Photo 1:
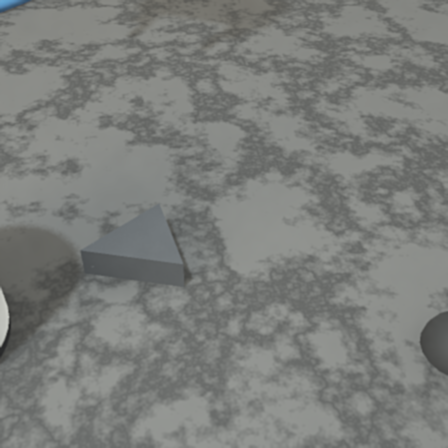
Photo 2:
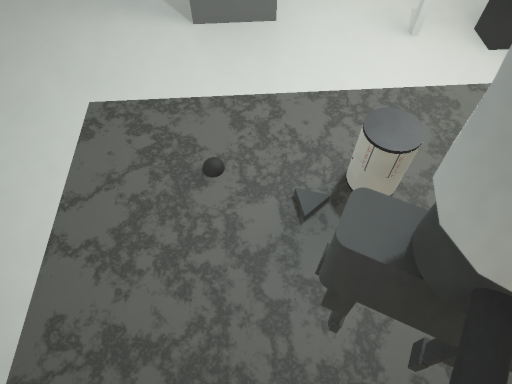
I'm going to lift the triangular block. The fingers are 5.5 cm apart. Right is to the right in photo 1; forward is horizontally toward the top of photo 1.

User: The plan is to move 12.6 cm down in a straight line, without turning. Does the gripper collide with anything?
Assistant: No.
